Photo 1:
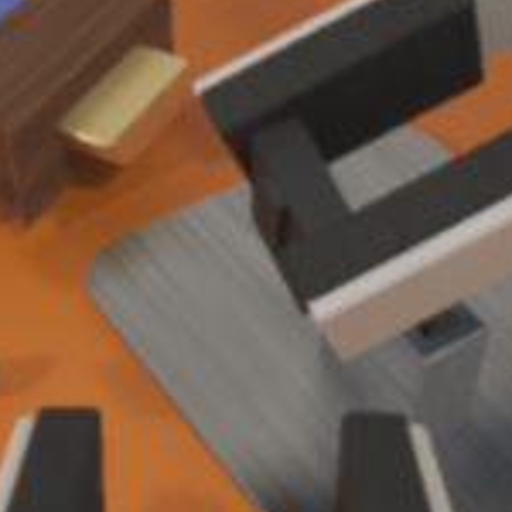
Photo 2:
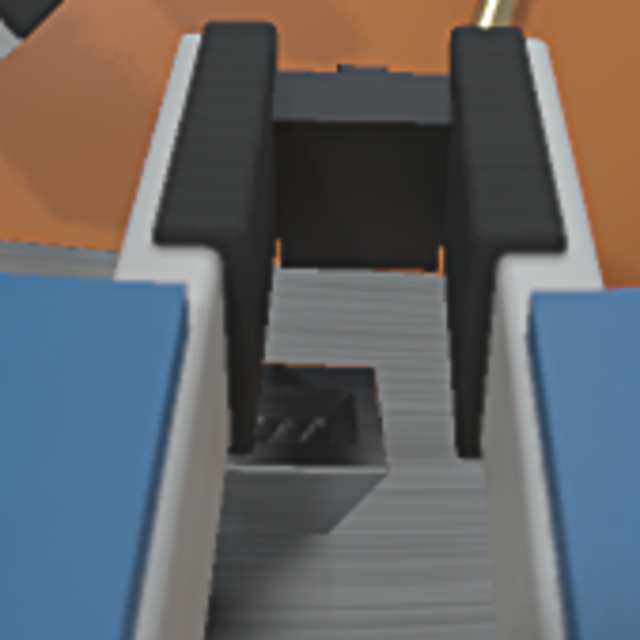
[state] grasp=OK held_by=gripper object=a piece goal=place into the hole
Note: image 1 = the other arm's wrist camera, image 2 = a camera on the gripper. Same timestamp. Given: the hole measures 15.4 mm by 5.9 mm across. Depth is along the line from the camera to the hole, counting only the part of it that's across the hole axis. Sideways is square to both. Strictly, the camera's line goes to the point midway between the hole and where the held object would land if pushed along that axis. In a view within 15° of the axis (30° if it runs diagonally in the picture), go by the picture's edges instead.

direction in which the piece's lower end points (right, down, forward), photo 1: [0.02, 0.36, 0.93]
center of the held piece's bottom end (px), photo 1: [295, 259]
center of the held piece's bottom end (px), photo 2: [359, 250]
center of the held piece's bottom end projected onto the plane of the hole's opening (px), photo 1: [293, 304]
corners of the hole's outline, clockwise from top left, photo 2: [198, 382], [352, 389], [359, 445], [201, 439]

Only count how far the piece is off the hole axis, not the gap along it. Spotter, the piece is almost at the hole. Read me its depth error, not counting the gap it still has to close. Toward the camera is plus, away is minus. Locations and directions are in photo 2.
-15.2 mm
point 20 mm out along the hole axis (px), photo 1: [424, 181]

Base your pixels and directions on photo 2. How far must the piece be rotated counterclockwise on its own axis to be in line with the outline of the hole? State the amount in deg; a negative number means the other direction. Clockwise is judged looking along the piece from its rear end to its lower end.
9

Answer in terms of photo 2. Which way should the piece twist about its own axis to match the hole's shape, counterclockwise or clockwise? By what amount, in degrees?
counterclockwise, 9°
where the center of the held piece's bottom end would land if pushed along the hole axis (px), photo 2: [333, 290]
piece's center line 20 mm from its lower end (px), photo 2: [362, 103]
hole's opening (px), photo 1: [407, 294]
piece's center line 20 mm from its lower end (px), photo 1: [303, 182]
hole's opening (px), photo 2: [278, 414]
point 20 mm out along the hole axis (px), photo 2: [343, 323]
